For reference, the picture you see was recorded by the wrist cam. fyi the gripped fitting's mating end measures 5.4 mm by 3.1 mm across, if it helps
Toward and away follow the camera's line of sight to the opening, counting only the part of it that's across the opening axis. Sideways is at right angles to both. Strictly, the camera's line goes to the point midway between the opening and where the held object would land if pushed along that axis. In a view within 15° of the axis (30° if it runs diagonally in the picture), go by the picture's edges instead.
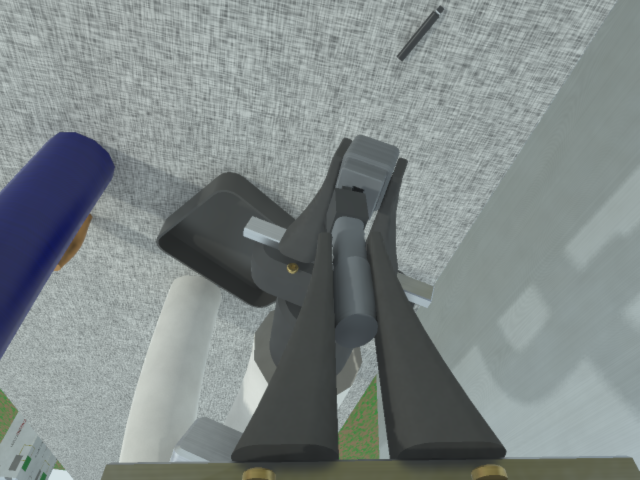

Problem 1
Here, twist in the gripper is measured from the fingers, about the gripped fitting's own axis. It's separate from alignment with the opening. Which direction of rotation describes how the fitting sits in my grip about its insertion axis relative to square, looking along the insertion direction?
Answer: Clockwise

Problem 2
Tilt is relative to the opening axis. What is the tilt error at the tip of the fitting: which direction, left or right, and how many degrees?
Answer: Left, 18°

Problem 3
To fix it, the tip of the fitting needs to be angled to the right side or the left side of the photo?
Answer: It needs to be angled to the right side.

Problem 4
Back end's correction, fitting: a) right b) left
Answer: b

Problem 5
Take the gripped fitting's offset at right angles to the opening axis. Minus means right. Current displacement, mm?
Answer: 3.7 mm

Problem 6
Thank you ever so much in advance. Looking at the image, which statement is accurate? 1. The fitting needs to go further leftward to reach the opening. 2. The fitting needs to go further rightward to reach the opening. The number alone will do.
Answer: 2
